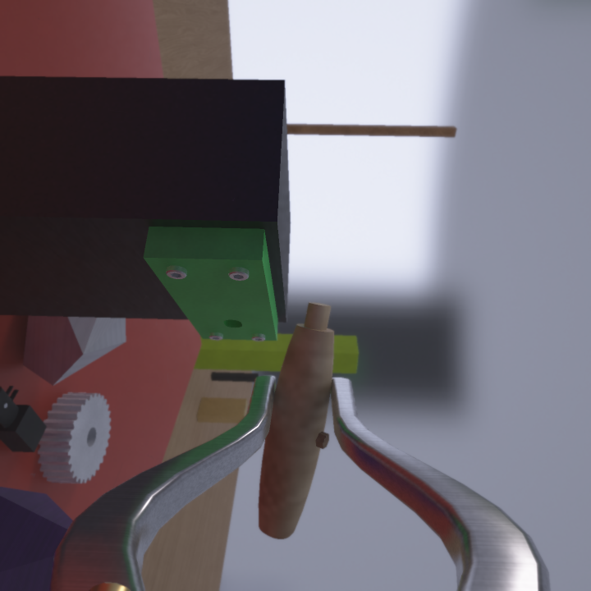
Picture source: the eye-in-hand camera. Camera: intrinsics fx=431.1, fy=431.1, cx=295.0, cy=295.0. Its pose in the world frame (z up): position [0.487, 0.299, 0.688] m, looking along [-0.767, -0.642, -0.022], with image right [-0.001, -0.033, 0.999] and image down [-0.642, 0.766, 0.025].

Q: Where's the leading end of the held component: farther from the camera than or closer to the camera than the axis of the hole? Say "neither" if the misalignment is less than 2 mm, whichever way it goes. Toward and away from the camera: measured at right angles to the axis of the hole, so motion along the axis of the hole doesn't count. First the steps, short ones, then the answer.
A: Leading end at (319, 304), hole at (233, 323)
Gap along the axis ≈ 1.8 mm
Pushed straight in, it lands at (320, 297)
Its miss has a component of 30.8 px closer to the camera
Scale that way ≈ 1.27 px/mm
Offset = 30.8 / 1.27 = 24.3 mm
So: Closer
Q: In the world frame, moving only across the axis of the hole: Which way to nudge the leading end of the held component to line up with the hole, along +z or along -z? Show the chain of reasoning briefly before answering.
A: Move right ≈ -22.8 mm, along [-0.08, -0.02, 1.00]
Move farther from the camera ≈ 24.2 mm, along [-0.95, -0.30, -0.08]
z: -22.8 × 1.0 + 24.2 × -0.08 = -24.7 mm
So: -z
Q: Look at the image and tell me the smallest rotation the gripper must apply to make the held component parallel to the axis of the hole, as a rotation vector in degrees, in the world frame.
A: [9, 3, -26]
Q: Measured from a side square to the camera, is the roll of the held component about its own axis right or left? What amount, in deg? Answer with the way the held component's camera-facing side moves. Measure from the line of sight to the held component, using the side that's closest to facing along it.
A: Left, 25°
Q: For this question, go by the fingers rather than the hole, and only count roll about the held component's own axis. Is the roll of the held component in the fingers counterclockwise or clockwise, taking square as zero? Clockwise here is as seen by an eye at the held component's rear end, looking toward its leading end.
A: Counterclockwise
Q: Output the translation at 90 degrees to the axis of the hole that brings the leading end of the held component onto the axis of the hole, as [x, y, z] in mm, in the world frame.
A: [-21.3, -6.8, -24.6]
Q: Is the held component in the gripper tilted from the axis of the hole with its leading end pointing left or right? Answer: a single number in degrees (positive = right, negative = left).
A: +7
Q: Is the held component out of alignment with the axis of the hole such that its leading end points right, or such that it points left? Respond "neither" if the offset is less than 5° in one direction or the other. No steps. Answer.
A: Right
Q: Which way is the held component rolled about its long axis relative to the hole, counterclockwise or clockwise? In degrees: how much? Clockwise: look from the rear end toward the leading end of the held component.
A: Counterclockwise, 25°
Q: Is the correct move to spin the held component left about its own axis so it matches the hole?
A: No
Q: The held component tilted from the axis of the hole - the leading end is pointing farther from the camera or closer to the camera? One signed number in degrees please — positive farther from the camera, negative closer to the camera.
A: -26
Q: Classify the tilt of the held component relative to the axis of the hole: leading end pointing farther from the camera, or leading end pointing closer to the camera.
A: Closer
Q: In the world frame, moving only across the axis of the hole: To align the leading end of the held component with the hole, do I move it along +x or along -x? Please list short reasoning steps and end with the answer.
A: Move right ≈ -22.8 mm, along [-0.08, -0.02, 1.00]
Move farther from the camera ≈ 24.2 mm, along [-0.95, -0.30, -0.08]
x: -22.8 × -0.08 + 24.2 × -0.95 = -21.2 mm
So: -x
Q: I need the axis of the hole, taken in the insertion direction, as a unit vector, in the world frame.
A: [0.30, -0.95, 0.00]
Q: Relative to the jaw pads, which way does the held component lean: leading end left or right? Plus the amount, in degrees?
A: Right, 9°
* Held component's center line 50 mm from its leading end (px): (282, 499)
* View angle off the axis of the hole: 72°
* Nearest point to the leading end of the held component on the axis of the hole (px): (232, 329)
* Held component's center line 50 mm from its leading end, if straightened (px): (317, 538)
